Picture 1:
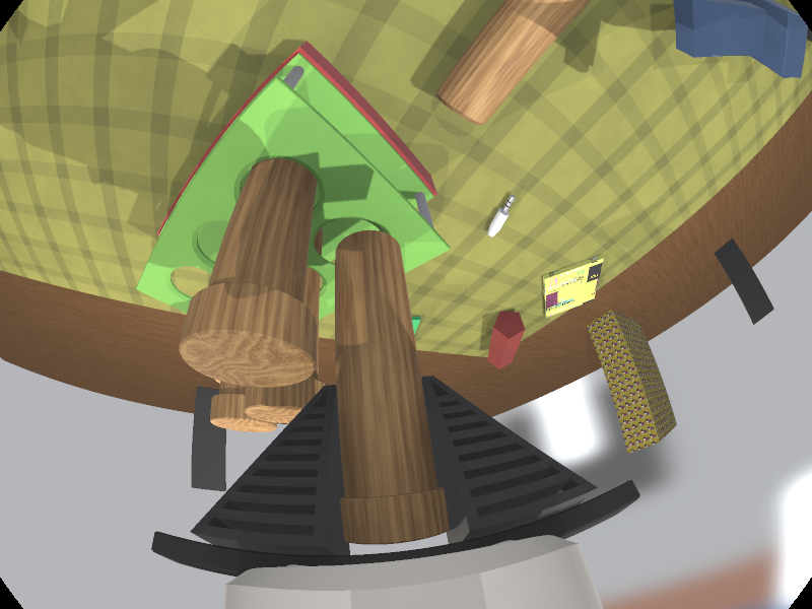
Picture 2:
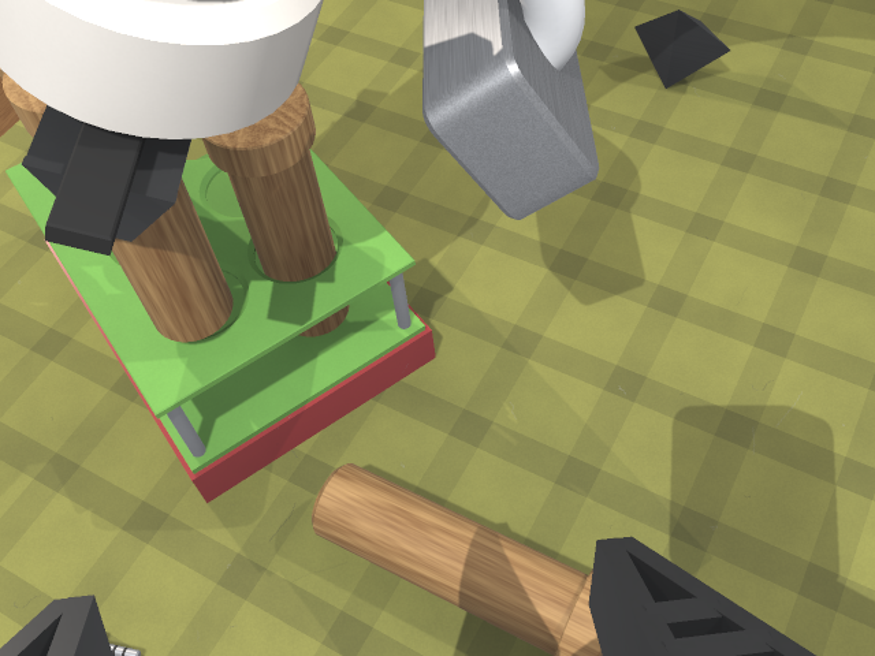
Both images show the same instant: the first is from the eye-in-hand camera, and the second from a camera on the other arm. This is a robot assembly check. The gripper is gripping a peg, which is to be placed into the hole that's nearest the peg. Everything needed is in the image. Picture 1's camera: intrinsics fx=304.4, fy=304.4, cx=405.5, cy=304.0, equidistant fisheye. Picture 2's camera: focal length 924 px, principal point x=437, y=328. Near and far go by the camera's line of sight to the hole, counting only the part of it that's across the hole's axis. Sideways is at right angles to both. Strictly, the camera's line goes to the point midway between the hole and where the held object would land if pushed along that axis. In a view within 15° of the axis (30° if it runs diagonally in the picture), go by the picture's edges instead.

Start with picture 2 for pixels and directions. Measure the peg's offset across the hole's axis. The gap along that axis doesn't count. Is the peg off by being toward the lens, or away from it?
Toward the lens, 7.2 mm.
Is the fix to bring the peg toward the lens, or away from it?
Away from the lens, 7.2 mm.
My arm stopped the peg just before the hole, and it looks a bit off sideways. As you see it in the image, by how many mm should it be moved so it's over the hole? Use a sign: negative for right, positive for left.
-3.3 mm
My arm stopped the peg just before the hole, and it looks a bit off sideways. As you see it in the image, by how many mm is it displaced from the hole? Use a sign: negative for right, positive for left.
+3.3 mm
